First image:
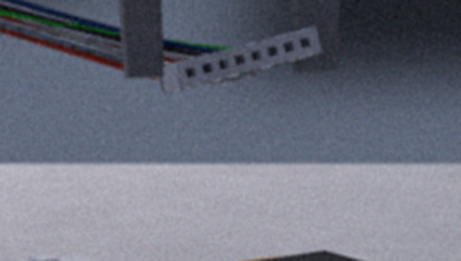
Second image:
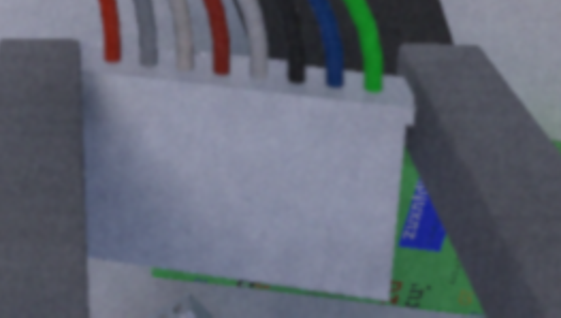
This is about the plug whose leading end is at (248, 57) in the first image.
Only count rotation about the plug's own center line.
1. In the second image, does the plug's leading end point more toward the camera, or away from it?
away
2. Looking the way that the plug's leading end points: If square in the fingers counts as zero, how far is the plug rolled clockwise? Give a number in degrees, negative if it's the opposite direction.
12
